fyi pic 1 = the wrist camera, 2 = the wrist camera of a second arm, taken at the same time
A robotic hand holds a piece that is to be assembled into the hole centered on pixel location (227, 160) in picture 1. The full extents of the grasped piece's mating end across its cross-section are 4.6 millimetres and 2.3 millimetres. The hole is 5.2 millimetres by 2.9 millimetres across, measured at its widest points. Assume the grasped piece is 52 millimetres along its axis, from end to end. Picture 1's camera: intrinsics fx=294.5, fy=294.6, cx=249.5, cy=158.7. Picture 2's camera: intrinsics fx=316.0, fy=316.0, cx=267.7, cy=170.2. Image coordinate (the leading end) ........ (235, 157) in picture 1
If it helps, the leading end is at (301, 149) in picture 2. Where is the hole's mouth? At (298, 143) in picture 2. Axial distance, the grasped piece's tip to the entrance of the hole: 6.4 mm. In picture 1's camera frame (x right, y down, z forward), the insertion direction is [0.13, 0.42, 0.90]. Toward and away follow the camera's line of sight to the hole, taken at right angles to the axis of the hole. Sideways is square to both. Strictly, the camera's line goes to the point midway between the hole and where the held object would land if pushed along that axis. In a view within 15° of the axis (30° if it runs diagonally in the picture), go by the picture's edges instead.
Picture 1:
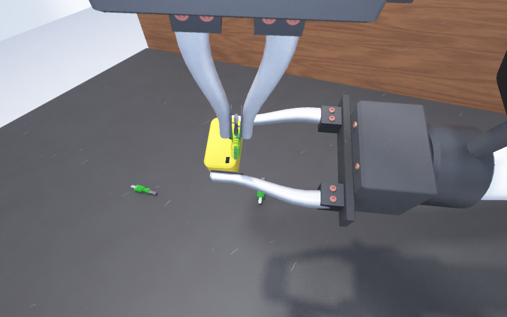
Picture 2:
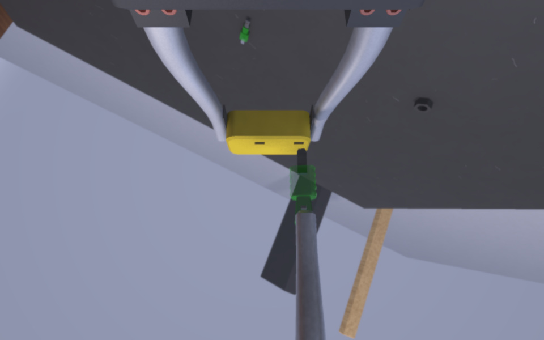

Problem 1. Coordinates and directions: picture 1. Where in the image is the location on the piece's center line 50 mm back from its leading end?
(236, 120)
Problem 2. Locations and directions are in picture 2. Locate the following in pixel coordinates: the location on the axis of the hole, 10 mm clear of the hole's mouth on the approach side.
(299, 161)
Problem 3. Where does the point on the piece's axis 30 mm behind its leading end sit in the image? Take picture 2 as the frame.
(303, 206)
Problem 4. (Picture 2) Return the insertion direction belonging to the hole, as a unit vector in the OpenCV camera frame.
[0.00, -0.96, 0.30]
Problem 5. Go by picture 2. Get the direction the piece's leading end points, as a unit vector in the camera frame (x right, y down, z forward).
[0.02, -0.89, 0.46]
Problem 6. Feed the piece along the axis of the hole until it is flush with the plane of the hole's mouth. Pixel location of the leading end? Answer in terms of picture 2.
(301, 137)
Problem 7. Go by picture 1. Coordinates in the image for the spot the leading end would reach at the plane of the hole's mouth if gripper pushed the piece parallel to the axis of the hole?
(237, 161)
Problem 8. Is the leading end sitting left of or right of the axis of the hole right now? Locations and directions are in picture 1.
Right
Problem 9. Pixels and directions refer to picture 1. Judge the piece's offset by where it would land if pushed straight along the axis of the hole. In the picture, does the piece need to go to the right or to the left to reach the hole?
It needs to go to the left.
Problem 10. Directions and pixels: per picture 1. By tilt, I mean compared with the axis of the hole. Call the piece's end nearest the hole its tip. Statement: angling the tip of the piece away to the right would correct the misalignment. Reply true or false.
true
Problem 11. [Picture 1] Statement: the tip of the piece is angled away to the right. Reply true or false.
false
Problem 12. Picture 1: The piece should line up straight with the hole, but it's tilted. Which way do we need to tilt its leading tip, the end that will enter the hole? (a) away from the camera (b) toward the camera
b
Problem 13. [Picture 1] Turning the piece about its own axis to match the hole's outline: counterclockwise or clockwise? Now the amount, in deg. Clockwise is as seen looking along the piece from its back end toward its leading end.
Unclear from this view: somewhere between 11° clockwise and 27° counterclockwise. I'd look again from closer, or from another side.
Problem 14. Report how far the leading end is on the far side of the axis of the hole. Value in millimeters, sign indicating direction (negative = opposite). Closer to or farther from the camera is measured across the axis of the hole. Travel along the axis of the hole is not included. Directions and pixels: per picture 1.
-3.9
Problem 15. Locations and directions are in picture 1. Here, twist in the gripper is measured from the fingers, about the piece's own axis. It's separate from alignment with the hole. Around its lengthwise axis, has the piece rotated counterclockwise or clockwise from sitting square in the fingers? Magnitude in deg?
Hard to tell from this view: somewhere between 30° clockwise and 9° counterclockwise. A closer look or another angle would help.
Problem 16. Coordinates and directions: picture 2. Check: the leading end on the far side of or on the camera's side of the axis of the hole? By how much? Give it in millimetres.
Camera's side, 7.2 mm
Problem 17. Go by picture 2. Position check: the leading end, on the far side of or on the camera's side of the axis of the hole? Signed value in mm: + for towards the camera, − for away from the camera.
7.2
